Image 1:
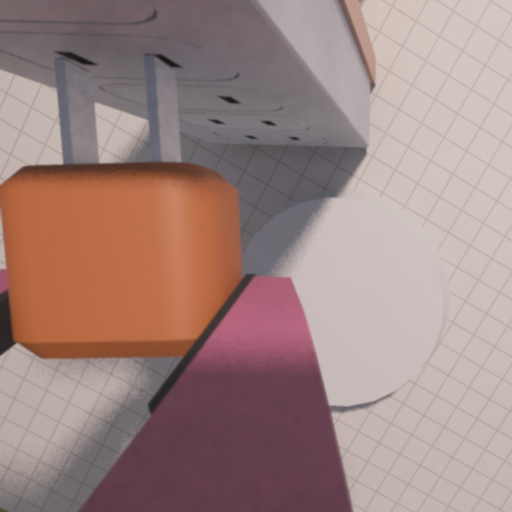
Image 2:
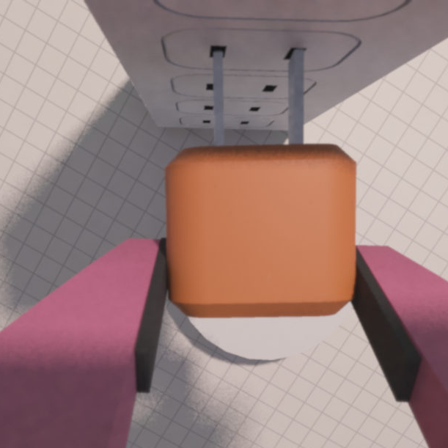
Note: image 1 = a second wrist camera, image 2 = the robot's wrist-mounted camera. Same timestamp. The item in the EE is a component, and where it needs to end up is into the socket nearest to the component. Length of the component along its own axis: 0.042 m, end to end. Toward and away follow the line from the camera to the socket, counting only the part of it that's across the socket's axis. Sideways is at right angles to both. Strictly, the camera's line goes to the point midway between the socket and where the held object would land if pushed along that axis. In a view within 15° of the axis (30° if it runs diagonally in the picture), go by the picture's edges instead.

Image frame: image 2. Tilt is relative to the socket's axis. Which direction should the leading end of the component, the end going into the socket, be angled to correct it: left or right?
right
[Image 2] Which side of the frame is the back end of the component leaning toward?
Right
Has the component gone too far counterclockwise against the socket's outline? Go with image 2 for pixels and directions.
Yes
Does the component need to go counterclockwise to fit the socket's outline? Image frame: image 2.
No
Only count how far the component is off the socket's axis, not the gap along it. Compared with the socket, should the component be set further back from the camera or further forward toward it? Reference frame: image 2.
Further back
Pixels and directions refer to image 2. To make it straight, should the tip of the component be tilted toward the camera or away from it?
The tip should be tilted 4° toward the camera.
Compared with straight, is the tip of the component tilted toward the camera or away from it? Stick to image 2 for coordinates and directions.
The tip is tilted 4° away from the camera.
